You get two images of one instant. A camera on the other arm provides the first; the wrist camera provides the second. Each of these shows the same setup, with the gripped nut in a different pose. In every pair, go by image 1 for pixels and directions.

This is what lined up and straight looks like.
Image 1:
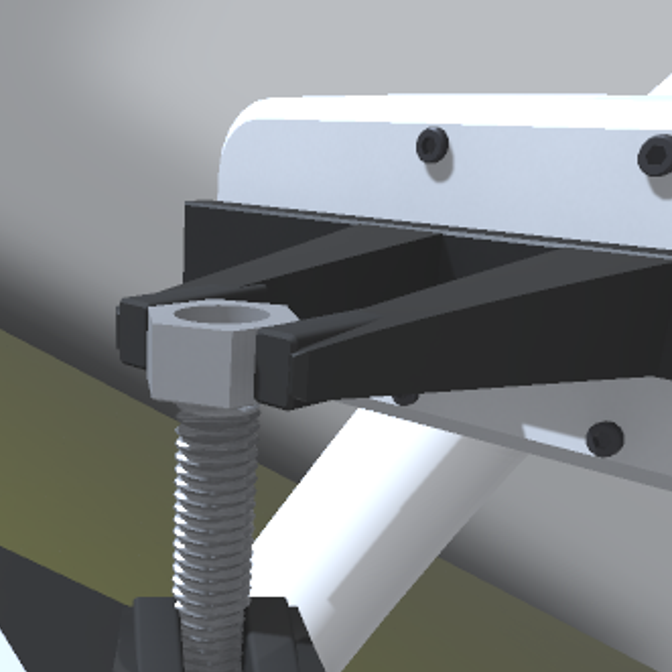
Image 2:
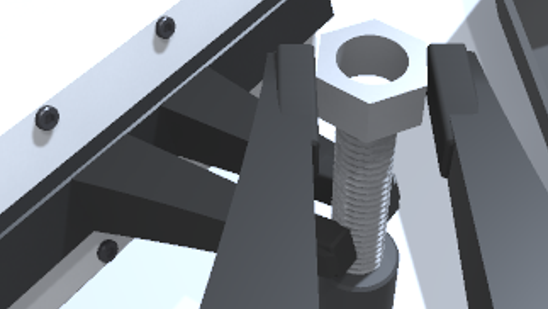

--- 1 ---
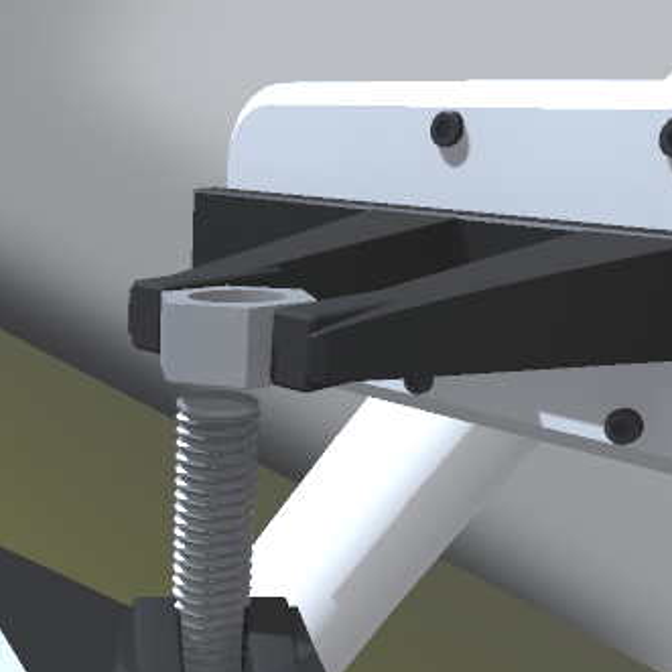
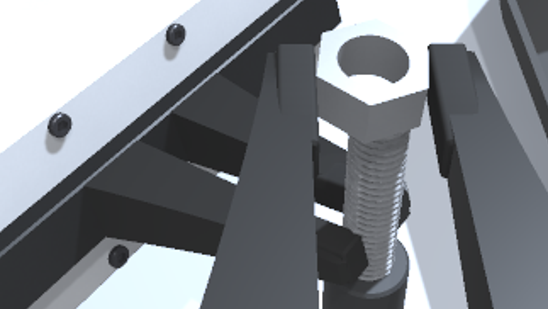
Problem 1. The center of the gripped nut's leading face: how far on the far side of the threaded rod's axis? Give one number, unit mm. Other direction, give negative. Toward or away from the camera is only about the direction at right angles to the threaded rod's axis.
-2
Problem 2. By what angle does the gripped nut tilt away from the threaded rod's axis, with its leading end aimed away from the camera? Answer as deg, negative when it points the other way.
-3
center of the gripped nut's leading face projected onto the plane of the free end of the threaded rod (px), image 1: (233, 404)

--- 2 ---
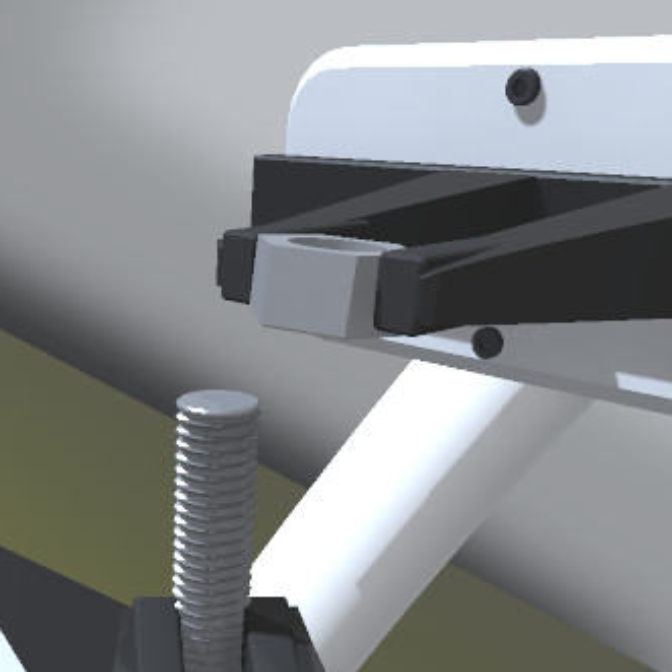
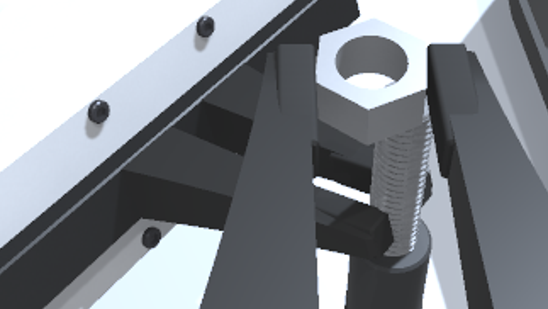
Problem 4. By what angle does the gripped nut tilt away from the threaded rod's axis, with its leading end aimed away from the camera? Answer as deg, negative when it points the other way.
-1
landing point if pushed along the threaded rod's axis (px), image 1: (319, 400)
